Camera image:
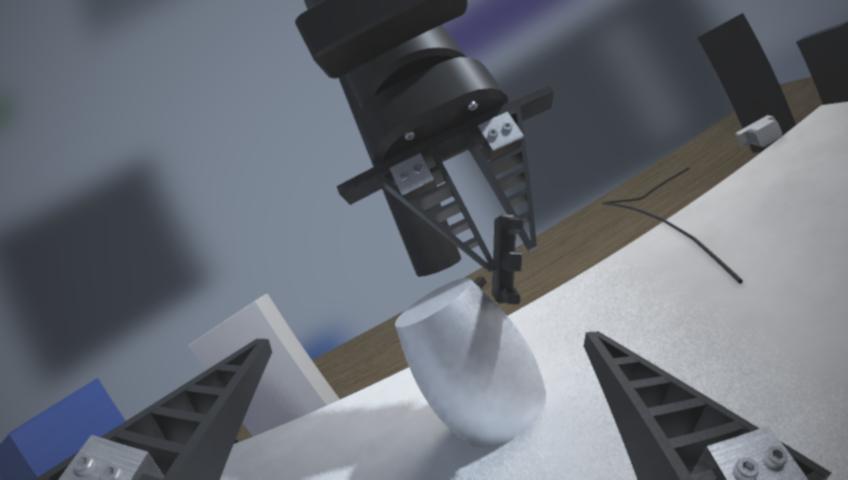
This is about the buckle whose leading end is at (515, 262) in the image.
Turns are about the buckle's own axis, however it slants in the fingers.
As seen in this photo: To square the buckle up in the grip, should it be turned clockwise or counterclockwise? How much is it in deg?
counterclockwise, 28°
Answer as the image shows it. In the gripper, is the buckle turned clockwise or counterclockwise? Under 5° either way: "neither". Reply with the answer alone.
clockwise
